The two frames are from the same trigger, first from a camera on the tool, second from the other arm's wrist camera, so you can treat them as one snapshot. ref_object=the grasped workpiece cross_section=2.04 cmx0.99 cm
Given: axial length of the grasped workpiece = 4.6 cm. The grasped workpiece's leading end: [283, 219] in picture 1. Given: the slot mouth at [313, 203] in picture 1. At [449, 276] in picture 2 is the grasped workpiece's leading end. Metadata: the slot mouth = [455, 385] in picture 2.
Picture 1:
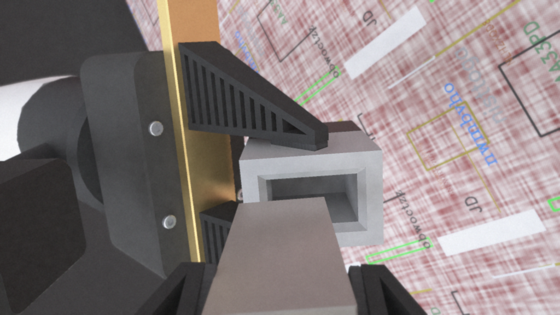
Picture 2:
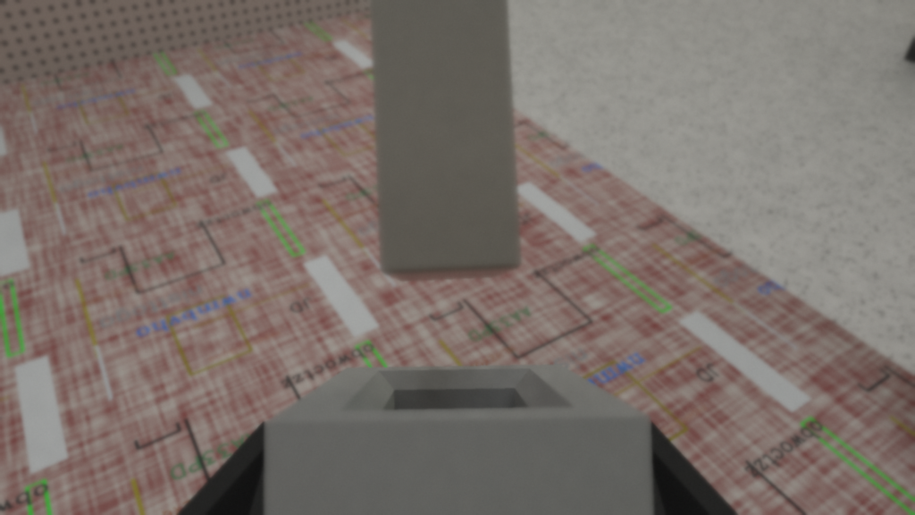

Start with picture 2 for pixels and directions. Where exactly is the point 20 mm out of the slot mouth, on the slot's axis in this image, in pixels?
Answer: [452, 179]
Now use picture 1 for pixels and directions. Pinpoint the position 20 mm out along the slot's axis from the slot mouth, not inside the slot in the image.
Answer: [319, 236]
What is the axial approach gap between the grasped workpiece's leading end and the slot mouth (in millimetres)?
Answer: 10.2 mm
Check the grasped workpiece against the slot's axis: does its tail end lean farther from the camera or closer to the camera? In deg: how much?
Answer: Closer, 2°
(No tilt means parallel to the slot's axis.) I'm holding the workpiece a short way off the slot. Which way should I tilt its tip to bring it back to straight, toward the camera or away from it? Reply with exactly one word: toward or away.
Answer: toward
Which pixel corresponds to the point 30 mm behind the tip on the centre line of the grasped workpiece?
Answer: [282, 283]
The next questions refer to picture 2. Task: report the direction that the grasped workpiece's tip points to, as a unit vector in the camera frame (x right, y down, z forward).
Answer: [0.05, 1.00, -0.06]
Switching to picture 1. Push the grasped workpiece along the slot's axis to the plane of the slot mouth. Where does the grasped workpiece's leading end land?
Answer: [283, 203]
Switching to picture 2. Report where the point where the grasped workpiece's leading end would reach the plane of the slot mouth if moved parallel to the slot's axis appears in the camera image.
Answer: [451, 397]
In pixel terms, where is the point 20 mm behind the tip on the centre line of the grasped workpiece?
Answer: [439, 47]
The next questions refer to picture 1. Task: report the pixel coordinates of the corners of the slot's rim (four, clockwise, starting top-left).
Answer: [265, 182], [358, 175], [359, 224], [269, 230]
